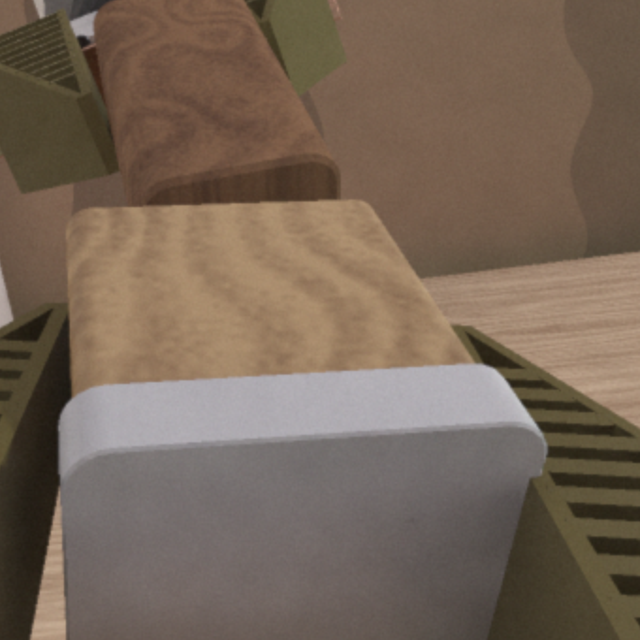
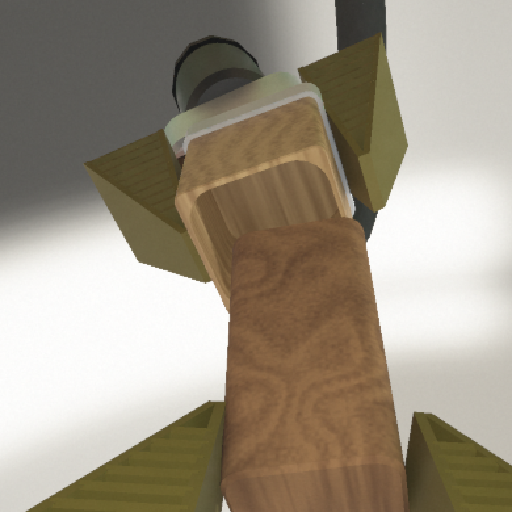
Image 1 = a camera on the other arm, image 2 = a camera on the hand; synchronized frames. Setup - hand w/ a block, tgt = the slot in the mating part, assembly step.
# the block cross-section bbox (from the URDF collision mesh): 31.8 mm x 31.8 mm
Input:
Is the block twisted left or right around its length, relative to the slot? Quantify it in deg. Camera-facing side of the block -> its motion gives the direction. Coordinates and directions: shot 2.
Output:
Right, 9°
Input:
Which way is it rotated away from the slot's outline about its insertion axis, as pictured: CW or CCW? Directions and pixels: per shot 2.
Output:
CW
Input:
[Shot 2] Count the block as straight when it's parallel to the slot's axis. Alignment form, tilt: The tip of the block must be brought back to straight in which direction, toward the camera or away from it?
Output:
The tip must be brought back 8° away from the camera.
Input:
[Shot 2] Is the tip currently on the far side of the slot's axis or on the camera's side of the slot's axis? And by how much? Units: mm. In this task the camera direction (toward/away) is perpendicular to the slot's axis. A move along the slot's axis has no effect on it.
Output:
Far side, 1.1 mm
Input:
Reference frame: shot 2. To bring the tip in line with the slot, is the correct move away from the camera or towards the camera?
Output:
Towards
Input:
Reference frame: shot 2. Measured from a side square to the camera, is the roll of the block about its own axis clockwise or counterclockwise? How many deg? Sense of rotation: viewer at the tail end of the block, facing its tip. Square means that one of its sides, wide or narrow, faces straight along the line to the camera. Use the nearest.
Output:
Counterclockwise, 6°
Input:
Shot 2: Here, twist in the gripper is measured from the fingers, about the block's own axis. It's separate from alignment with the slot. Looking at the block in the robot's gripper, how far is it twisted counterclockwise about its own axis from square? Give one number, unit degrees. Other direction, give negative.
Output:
12
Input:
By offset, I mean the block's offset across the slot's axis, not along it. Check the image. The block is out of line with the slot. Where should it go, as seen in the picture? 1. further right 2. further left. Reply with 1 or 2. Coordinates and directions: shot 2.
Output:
2
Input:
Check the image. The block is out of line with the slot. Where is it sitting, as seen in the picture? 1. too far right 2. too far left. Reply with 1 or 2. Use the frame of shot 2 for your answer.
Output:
1
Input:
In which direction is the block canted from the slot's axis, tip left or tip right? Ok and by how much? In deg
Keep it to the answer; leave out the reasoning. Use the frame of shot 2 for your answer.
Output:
Right, 1°
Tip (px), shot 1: (245, 252)
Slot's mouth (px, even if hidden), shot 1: (217, 333)
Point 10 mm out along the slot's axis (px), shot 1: (206, 295)
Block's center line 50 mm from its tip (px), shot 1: (188, 99)
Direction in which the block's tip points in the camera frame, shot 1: [0.18, 0.58, -0.79]
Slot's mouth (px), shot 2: (272, 239)
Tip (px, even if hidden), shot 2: (304, 273)
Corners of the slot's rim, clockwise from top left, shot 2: (178, 200), (319, 150), (360, 275), (233, 314)
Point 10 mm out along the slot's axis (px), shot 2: (273, 257)
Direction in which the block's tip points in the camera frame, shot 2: [0.00, -0.72, 0.69]
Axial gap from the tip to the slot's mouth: 17.0 mm
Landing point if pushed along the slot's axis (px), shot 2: (301, 240)
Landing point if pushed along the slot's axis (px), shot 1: (267, 312)
